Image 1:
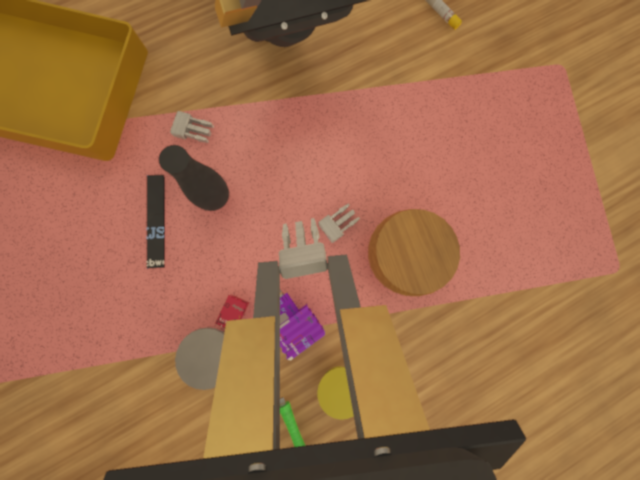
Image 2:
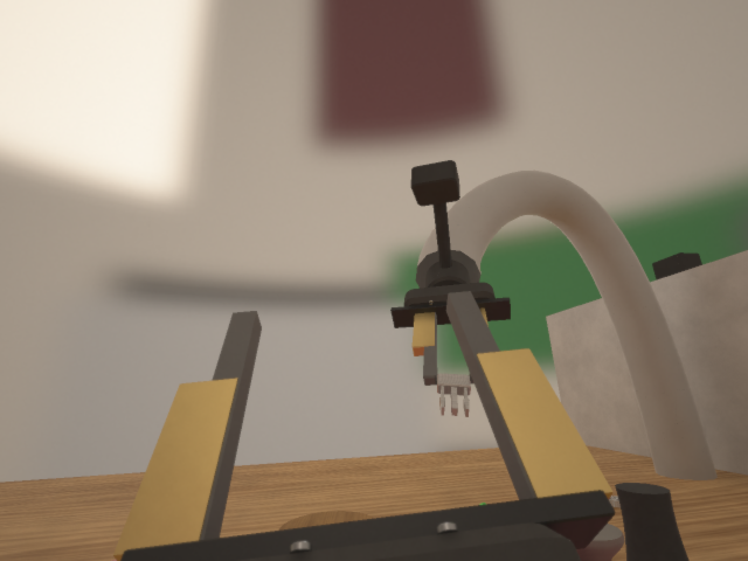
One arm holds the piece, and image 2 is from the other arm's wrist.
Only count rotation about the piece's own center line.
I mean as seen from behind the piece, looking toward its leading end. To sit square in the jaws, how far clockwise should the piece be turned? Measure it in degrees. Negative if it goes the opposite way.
8.0
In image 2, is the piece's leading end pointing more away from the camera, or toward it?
Toward
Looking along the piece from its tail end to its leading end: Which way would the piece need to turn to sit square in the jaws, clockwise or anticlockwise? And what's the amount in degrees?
8.0 degrees clockwise
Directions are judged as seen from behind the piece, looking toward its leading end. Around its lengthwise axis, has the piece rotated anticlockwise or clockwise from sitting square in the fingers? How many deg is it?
8.0 degrees anticlockwise
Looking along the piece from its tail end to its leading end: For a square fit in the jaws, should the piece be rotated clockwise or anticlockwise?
Clockwise
